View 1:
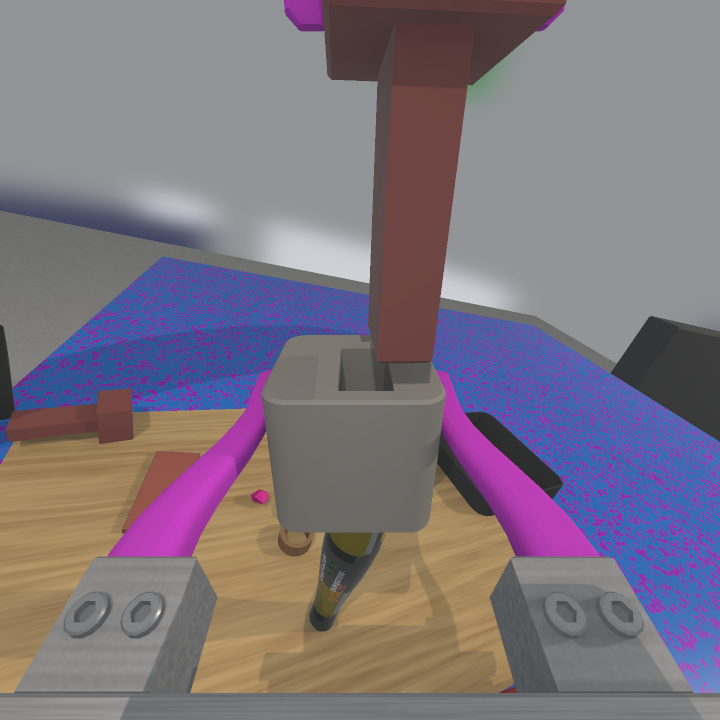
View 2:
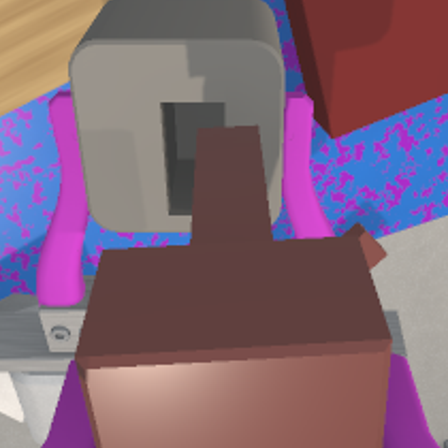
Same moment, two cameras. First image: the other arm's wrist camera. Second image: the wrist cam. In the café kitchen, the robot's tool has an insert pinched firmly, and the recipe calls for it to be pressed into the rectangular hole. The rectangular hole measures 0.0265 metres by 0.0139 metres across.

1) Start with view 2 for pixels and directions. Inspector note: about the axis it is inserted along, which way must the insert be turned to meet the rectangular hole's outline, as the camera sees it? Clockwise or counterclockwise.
clockwise
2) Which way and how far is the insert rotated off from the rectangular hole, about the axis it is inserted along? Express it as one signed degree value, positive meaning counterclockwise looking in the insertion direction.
+2.7°
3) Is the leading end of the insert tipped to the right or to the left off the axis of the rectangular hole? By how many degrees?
1.1° left
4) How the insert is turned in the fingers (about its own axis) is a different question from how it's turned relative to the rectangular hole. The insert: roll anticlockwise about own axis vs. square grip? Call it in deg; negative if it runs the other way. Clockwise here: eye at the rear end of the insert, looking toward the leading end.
2.7
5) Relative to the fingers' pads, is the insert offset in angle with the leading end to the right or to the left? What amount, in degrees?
1.1° left
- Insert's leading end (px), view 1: [395, 344]
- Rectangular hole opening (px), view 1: [364, 366]
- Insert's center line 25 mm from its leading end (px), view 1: [403, 245]
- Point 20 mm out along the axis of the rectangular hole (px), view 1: [365, 296]
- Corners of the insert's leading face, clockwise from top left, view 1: [371, 329], [407, 329], [426, 363], [381, 363]
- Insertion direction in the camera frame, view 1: [0.00, 0.91, 0.42]
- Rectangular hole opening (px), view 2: [195, 161]
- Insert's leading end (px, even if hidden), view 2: [231, 182]
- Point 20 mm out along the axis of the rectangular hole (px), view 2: [190, 199]
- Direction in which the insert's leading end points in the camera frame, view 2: [-0.05, -0.61, 0.79]
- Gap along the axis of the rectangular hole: 7.5 mm
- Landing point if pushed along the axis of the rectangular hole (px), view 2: [231, 168]
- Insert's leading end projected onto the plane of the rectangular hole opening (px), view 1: [394, 369]
